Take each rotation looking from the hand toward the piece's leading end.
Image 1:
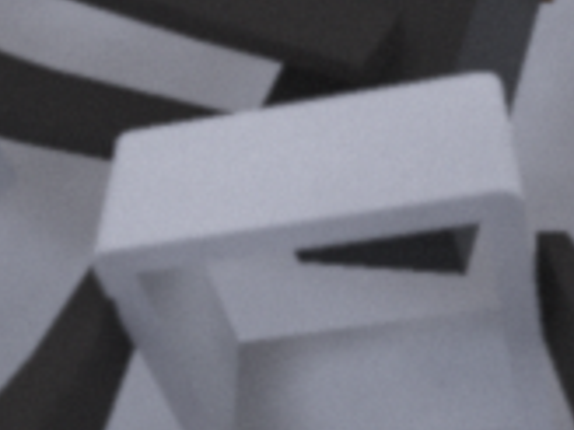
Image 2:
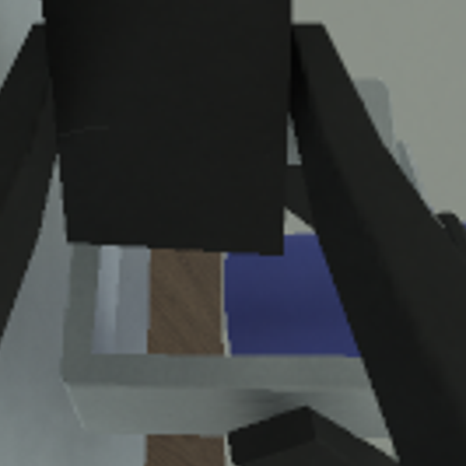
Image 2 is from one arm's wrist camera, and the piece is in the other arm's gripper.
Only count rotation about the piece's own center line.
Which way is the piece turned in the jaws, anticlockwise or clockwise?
anticlockwise
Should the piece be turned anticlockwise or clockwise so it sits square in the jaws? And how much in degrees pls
12° clockwise
